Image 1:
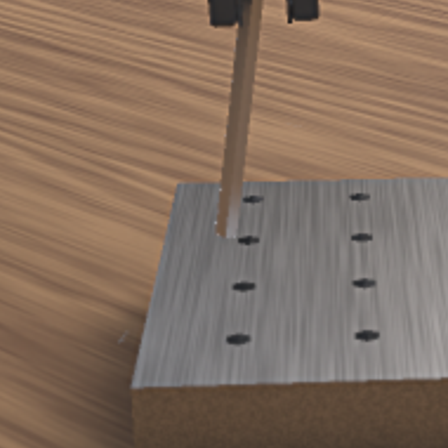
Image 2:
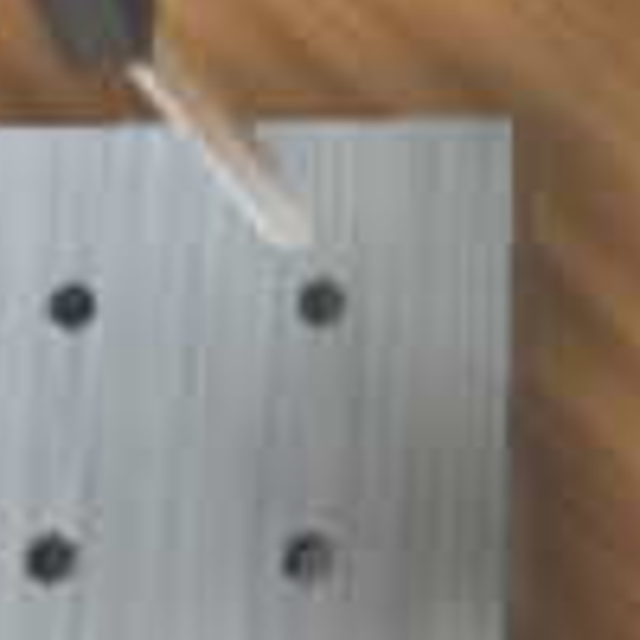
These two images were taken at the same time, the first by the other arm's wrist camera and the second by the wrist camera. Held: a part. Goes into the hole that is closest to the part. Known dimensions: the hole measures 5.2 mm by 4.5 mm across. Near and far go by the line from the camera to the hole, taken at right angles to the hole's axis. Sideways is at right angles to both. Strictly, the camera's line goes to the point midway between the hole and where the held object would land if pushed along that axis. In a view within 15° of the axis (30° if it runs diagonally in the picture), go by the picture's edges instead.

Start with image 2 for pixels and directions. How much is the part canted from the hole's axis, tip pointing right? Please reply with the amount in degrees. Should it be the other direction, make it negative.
5
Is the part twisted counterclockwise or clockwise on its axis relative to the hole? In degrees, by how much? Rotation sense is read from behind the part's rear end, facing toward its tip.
Hard to tell from this view: probably between 5° clockwise and 29° counterclockwise. A closer look or another angle would help.
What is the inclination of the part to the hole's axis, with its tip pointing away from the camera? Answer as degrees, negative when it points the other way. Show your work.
Tip at x=292, y=229
20 mm back along its center line: x=200, y=109
If it were straight, that would be at x=236, y=121
The difference has a component of 28.3 px away from the camera
At about 12.45 px/mm, that's 28.3 / 12.45 = 2.3 mm
Its rear end leans asin(2.3 / 20) = 7° that way, so its tip points towards the camera
Answer: -7
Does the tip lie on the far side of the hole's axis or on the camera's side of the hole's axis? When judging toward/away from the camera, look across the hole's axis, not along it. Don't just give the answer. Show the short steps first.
Image 2: tip at x=292, y=229, hole at x=320, y=302
Image 1: tip at x=225, y=233, hole at x=238, y=339
Let g be the gap along the axis, d the offset away from image 2's camera, and s the offset to the right in image 2
s ≈ 0.8 mm
In image 2 it looks 6.3 mm out along the axis: 0.4 g + 0.92 d - 0.01 s = 6.3
In image 1 it looks 18.7 mm out along the axis: 0.91 g - 0.38 d - 0.18 s = 18.7
Solving: g = 19.9 mm, d = -1.8 mm
Answer: camera's side
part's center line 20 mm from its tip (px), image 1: x=237, y=129
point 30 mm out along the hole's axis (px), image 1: x=232, y=183
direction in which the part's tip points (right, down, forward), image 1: [-0.15, 0.93, 0.33]
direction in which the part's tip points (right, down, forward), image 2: [0.22, 0.32, 0.92]
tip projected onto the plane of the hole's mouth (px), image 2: x=337, y=314
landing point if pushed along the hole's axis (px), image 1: x=229, y=336
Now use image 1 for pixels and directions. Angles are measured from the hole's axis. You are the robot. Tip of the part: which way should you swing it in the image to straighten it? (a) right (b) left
a
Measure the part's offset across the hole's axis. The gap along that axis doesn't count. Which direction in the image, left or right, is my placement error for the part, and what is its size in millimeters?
Left, 1.5 mm
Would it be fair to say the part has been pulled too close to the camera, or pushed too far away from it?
pushed
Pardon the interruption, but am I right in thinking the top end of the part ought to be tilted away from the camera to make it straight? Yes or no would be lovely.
Yes
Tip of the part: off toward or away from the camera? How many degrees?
Away, 4°
